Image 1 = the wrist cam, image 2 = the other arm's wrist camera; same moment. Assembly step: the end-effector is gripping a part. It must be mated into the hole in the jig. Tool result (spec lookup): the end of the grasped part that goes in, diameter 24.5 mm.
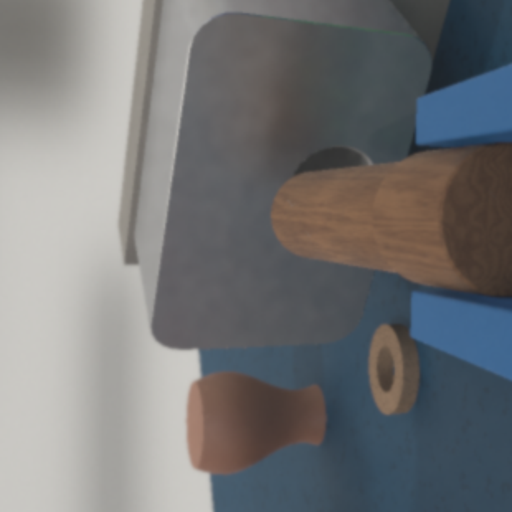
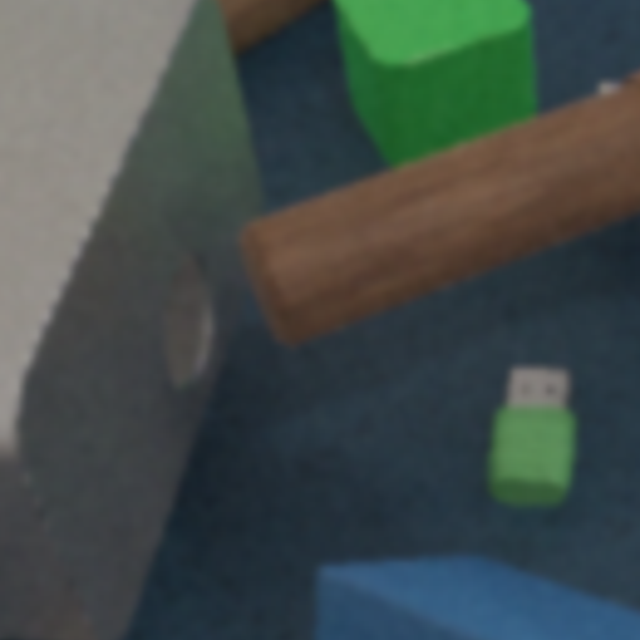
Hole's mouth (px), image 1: (333, 183)
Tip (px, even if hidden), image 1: (311, 214)
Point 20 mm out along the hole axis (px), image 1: (351, 220)
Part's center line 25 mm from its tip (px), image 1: (340, 215)
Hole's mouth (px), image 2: (189, 320)
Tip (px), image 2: (259, 289)
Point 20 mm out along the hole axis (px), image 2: (288, 326)
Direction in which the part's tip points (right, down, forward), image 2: [-0.91, 0.35, -0.23]
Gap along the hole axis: 16 mm
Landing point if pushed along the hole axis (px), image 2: (176, 284)
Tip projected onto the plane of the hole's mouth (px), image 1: (298, 184)
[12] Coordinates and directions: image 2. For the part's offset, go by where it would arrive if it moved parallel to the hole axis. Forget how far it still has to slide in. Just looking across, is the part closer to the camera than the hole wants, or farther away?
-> closer
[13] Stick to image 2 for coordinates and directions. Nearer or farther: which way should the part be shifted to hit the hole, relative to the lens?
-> Farther
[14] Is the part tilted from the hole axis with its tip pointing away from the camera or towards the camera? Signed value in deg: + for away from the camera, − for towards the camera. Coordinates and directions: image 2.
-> -24
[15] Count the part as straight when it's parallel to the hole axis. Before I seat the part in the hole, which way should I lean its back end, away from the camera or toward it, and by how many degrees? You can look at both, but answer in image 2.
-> Toward the camera, by 24 degrees.
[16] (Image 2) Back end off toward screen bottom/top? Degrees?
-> Toward screen top, 24°
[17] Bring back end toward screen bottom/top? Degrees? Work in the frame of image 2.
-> Toward screen bottom, 24°
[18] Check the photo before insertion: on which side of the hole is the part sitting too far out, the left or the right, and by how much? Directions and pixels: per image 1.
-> The left, 10 mm
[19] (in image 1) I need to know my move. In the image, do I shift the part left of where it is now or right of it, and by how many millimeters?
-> Right of it, 10 mm
